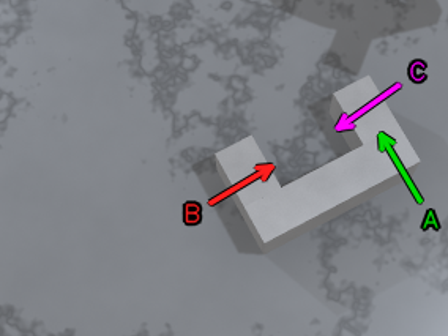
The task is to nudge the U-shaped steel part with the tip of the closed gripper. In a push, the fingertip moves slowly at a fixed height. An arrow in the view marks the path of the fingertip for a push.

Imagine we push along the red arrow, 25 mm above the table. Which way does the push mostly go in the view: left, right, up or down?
right

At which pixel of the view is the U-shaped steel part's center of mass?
[320, 173]

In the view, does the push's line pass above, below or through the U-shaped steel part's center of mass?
Above it

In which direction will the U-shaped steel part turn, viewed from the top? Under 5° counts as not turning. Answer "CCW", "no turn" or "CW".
CW
